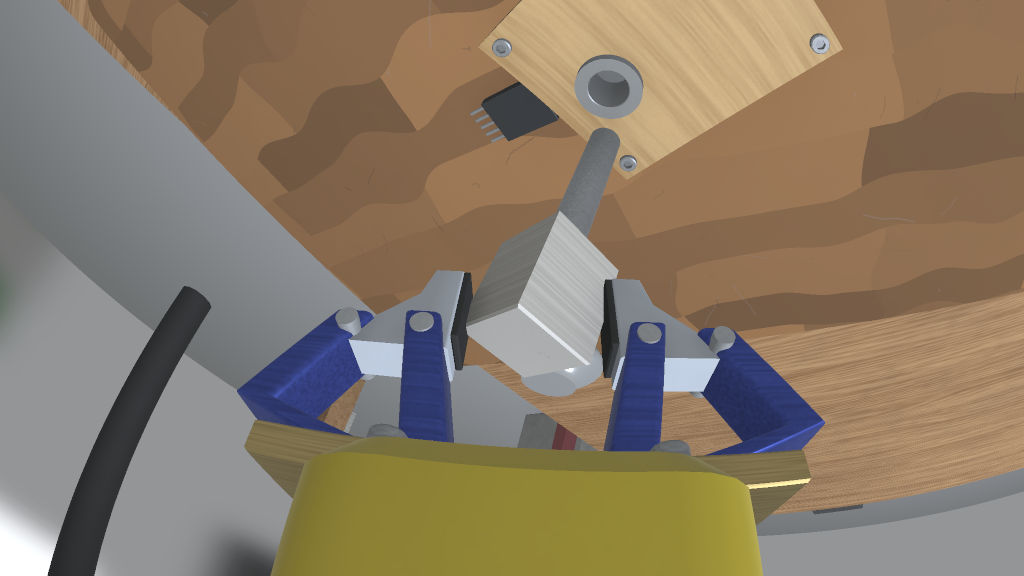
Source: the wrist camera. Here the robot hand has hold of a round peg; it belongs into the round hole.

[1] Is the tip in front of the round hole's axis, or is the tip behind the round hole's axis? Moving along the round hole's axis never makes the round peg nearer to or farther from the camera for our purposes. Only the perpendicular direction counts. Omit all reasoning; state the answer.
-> Behind
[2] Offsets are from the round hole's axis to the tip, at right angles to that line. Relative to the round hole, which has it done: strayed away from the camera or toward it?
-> away
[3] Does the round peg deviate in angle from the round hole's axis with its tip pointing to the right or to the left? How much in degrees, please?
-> Right, 6°
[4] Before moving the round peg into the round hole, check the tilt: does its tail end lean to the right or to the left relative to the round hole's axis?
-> Left
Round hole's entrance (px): (608, 89)
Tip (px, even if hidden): (606, 138)
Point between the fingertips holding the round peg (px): (537, 293)
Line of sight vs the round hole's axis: 27°
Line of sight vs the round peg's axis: 34°
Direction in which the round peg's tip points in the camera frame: [0.35, -0.75, 0.56]
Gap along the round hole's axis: 0.0005 m
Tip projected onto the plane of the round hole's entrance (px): (606, 137)
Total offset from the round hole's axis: 0.0172 m
